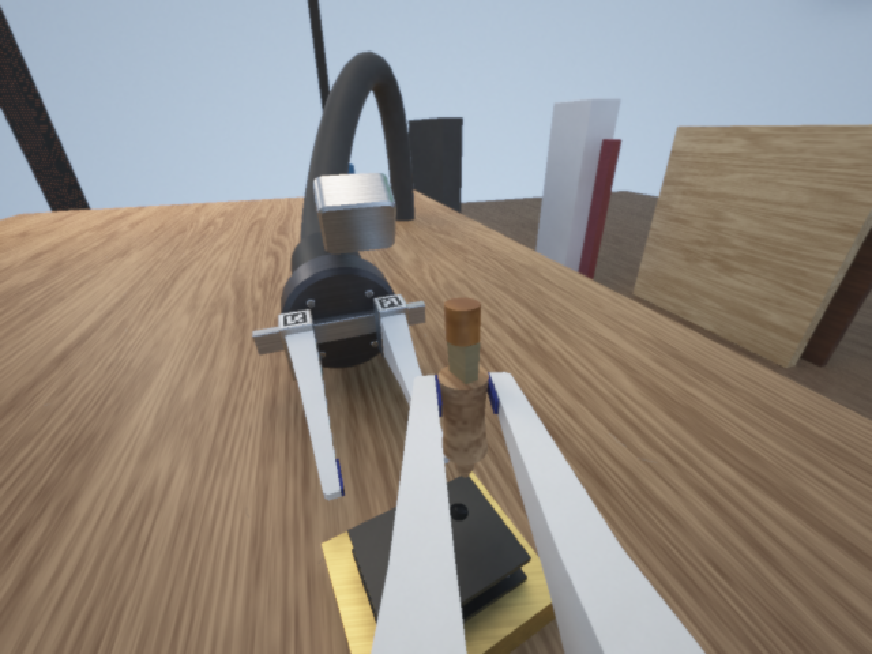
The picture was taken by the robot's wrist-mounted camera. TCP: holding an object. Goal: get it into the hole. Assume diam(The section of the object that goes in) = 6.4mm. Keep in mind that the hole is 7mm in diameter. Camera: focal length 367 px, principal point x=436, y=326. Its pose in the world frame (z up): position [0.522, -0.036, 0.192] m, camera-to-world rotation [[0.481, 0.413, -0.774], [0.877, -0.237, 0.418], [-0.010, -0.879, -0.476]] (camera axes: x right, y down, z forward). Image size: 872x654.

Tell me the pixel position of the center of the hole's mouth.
x=458, y=512

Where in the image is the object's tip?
x=465, y=474

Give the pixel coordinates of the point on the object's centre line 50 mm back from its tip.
x=462, y=334

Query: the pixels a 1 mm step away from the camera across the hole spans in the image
2.6

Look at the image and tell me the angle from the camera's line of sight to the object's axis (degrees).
44 degrees

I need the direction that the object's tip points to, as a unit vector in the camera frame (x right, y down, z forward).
[0.04, 0.91, 0.41]

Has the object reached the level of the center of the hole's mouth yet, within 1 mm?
No

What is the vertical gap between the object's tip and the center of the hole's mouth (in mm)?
21.3 mm

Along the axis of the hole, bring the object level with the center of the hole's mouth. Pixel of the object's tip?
x=463, y=515

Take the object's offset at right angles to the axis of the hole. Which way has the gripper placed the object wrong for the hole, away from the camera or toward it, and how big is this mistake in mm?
Toward the camera, 1.3 mm.

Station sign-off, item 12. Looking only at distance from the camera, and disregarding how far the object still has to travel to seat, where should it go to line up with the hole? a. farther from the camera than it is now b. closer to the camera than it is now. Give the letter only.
a

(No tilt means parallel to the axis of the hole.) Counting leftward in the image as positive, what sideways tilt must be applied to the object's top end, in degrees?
-2°

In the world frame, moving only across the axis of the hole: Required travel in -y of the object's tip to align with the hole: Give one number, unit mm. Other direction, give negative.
0.7

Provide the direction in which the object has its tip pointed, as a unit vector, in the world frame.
[0.09, -0.01, -1.00]

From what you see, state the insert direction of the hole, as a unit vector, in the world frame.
[0.00, 0.00, -1.00]

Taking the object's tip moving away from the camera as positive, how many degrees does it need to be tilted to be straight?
4°

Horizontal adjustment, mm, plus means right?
-1.7 mm

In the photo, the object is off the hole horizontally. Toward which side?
The right side
